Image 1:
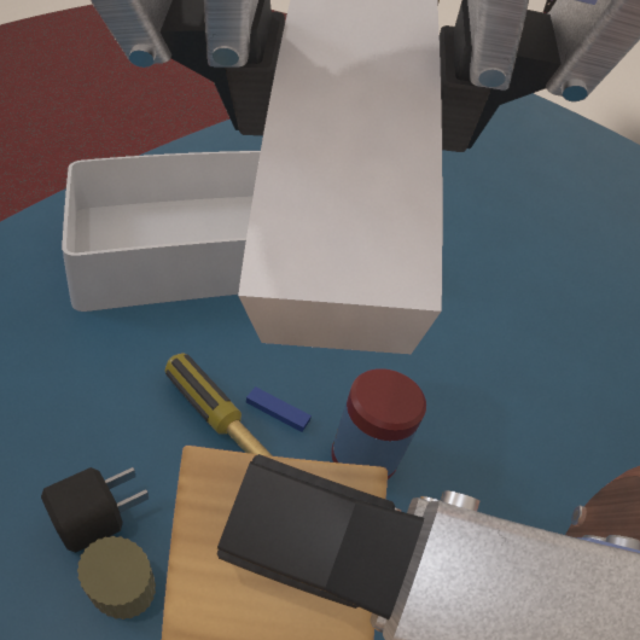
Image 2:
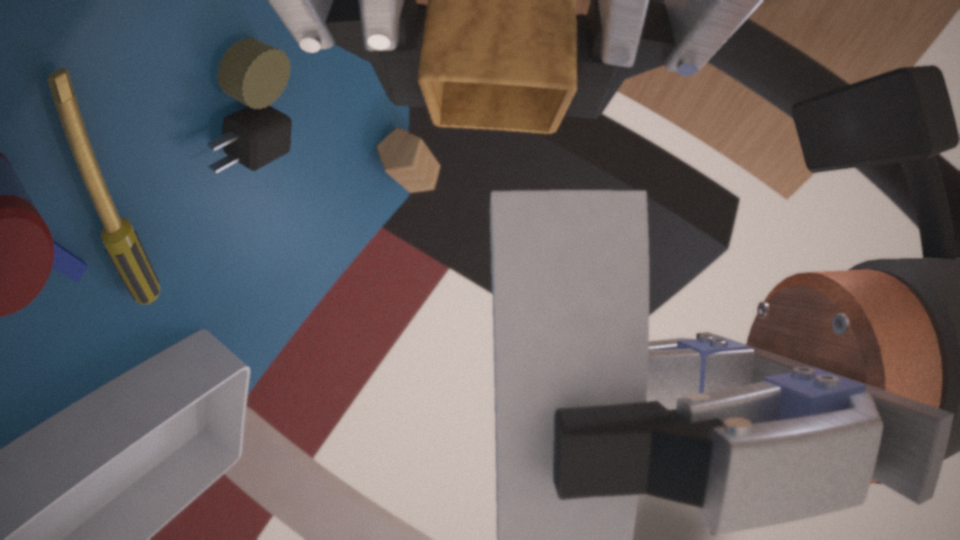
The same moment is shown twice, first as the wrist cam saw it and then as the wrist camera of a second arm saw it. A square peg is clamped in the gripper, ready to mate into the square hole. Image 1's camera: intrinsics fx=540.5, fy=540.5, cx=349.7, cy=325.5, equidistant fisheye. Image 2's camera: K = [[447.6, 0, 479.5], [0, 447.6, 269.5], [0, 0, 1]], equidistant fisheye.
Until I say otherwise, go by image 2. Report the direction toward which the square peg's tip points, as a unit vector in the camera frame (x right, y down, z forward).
[-0.02, -1.00, -0.02]
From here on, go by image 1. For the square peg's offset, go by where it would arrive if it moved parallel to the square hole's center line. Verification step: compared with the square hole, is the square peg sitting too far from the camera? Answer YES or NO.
NO
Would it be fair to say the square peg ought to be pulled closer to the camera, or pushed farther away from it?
pushed
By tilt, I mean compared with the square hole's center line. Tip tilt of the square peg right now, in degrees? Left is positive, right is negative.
-2°
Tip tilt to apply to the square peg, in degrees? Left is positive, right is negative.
+2°
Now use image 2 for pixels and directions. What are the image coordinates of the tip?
[558, 201]
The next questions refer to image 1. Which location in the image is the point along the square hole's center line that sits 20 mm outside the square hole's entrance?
[301, 364]
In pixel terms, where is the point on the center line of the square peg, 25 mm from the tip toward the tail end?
[348, 199]
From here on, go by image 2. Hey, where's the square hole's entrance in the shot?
[495, 108]
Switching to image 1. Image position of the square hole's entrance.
[289, 467]
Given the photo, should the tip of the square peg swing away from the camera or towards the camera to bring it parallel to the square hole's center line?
towards
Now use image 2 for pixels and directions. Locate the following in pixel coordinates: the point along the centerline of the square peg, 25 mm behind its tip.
[561, 315]
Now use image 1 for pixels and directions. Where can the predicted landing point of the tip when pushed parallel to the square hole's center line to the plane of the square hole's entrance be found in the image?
[324, 462]
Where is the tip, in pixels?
[337, 329]
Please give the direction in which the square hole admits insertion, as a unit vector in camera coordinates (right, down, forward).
[-0.09, 0.93, -0.35]
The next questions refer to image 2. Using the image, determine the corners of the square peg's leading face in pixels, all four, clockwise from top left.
[491, 191], [646, 191], [606, 208], [490, 209]
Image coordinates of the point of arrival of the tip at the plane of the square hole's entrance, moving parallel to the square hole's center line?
[562, 104]
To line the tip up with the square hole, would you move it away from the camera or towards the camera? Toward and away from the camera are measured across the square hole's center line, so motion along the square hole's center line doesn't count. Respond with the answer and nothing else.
away
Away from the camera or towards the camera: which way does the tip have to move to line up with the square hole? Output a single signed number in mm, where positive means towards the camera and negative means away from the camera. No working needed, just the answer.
-5
